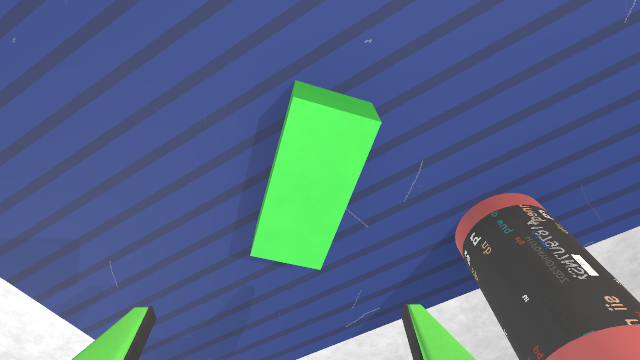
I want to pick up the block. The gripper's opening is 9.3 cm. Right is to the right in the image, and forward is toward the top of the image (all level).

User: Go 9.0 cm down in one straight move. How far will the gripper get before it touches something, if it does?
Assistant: All the way
